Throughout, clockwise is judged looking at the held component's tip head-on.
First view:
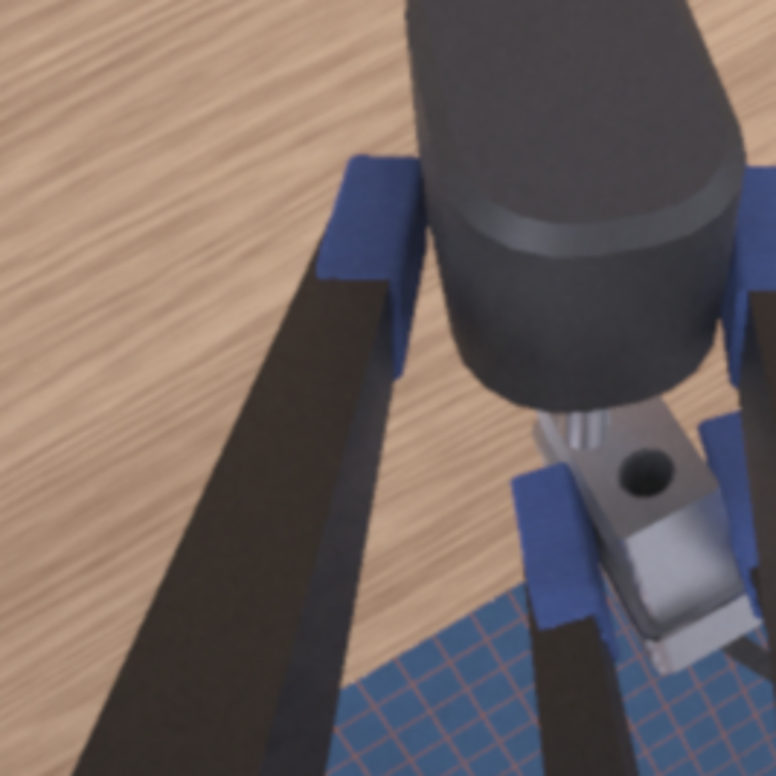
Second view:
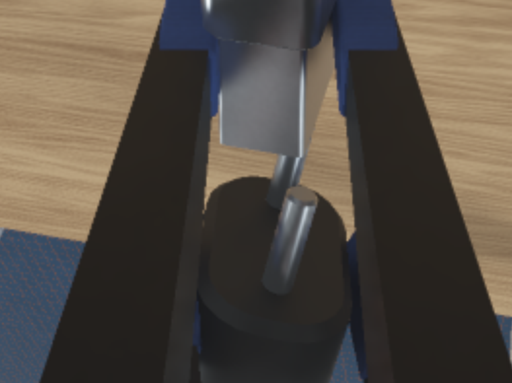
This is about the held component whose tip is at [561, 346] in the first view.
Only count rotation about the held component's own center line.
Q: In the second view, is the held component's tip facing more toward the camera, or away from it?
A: Toward

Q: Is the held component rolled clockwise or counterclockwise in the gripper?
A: Clockwise

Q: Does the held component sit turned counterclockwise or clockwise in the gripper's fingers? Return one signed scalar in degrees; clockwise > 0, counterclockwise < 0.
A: 14
